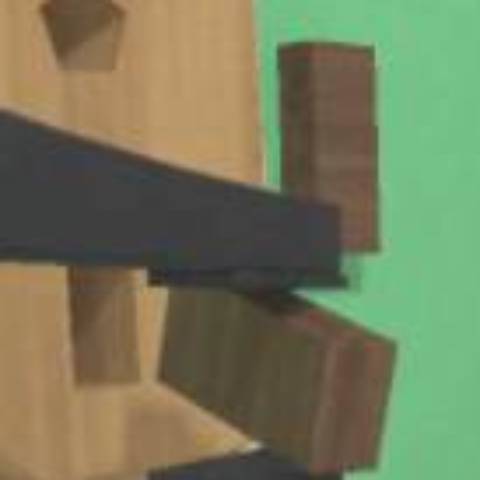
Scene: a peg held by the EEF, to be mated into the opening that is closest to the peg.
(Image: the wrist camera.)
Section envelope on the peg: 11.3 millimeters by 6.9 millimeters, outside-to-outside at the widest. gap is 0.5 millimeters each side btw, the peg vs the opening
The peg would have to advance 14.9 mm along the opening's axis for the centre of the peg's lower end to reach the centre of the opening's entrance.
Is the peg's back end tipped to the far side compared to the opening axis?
No
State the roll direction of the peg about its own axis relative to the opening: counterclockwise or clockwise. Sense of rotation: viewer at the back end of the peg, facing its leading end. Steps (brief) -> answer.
Across its leading end, its midline runs from x=187, y=379 to x=204, y=263
Matched to the opening, that would run from x=191, y=378 to x=200, y=263
So it's rolled about 4° clockwise
=> Clockwise
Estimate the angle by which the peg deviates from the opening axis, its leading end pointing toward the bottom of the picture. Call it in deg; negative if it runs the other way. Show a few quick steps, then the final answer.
Leading end at x=196, y=321
20 mm back along its center line: x=305, y=382
If it were straight, that would be at x=345, y=321
The difference has a component of 60.4 px toward the bottom of the picture
At about 11.48 px/mm, that's 60.4 / 11.48 = 5.3 mm
Its back end leans asin(5.3 / 20) = 15° that way, so its leading end points toward the top of the picture
=> -15
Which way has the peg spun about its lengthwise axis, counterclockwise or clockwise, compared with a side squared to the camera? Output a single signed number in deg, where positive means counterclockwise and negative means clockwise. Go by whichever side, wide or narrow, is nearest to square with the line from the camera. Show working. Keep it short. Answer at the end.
Across its leading end, its midline runs from x=187, y=379 to x=204, y=263
Square to the camera, that would run from x=165, y=374 to x=226, y=269
So it's rolled about 25° counterclockwise
=> 25
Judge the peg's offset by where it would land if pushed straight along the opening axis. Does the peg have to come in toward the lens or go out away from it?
out
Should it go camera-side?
No.
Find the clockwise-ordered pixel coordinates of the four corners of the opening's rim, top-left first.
x=66, y=266, x=132, y=262, x=140, y=383, x=74, y=392
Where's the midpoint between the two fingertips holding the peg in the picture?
x=308, y=368
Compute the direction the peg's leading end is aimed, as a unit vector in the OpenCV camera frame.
[-0.65, -0.25, 0.72]
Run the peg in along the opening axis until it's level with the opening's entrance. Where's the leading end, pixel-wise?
x=97, y=322
